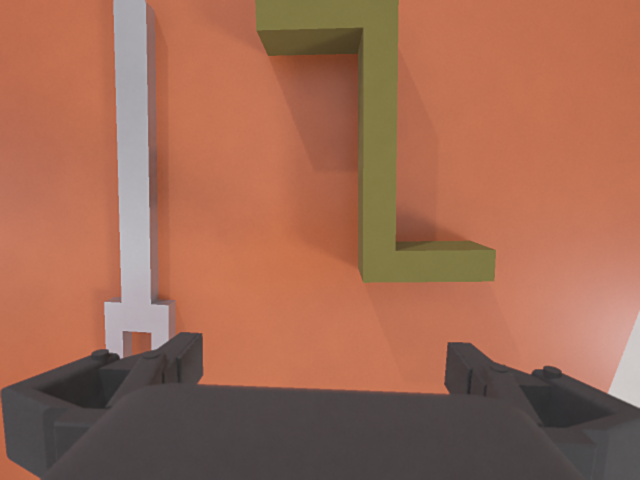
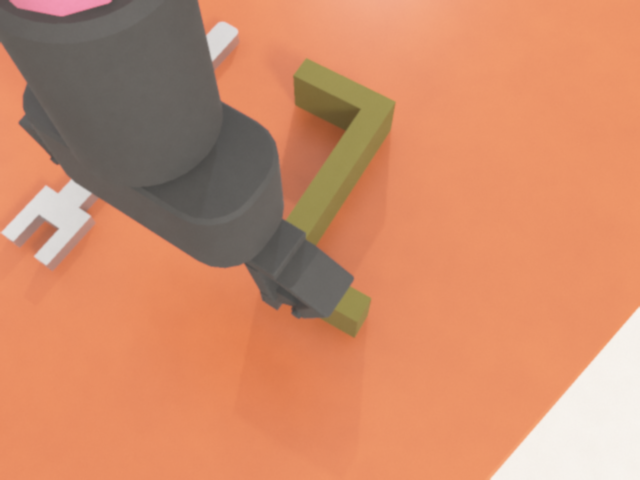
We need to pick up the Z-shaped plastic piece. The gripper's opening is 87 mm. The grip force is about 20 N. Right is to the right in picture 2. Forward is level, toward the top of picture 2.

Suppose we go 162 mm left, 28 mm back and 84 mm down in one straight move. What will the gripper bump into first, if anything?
The table
